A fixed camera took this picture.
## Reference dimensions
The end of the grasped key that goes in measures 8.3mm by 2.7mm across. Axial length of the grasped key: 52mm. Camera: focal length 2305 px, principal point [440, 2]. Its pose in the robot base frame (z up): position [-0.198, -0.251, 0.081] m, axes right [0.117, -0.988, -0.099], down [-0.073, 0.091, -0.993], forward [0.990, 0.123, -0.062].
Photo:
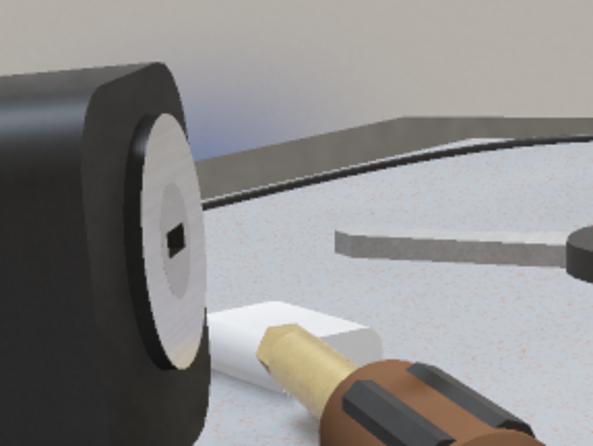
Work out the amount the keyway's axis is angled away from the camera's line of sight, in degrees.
76°
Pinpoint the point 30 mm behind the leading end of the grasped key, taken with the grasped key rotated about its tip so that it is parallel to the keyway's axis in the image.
[584, 219]
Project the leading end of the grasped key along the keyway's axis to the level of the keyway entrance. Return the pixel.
[177, 251]
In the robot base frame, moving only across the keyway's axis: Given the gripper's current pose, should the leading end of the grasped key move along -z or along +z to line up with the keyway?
+z
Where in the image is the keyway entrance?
[175, 240]
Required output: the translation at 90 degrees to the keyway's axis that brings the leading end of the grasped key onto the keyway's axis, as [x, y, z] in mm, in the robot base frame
[0.0, 0.0, 1.4]
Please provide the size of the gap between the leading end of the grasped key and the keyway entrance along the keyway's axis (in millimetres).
19.9 mm
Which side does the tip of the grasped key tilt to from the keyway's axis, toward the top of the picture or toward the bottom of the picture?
Up
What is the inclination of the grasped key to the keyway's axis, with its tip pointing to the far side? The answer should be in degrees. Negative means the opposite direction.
+6
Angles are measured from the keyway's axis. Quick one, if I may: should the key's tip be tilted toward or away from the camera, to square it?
Toward
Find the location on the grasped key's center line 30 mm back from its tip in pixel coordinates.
[581, 250]
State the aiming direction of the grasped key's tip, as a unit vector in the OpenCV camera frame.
[-0.97, -0.02, 0.24]
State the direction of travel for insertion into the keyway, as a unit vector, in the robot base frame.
[0.00, 1.00, 0.00]
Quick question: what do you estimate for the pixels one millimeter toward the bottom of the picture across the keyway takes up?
8.2
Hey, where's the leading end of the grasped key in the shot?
[337, 239]
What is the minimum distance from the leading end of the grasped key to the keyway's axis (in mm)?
1.4 mm
